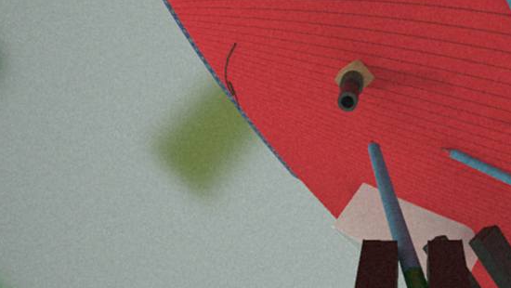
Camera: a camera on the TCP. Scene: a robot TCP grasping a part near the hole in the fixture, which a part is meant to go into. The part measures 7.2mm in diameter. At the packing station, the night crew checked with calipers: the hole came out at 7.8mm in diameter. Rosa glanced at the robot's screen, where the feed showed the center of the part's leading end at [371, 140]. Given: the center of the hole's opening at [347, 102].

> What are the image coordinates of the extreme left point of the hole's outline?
[340, 101]
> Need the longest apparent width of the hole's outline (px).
13 px
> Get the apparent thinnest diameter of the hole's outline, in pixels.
12 px
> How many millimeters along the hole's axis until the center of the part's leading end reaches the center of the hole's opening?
3.9 mm
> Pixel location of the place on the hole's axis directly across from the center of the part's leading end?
[346, 104]
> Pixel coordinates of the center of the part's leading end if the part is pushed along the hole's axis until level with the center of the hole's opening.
[372, 137]
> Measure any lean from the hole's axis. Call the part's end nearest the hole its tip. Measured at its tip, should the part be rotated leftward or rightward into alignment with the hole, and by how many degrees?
Rightward, 8°
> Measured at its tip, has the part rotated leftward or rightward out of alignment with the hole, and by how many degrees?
Leftward, 8°
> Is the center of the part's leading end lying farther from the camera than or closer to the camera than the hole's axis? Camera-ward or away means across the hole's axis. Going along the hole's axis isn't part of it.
farther
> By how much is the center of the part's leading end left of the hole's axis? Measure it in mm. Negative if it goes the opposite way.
-17.2
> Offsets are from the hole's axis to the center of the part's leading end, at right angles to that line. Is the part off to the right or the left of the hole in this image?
The right
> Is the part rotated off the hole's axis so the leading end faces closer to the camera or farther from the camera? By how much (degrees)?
0°
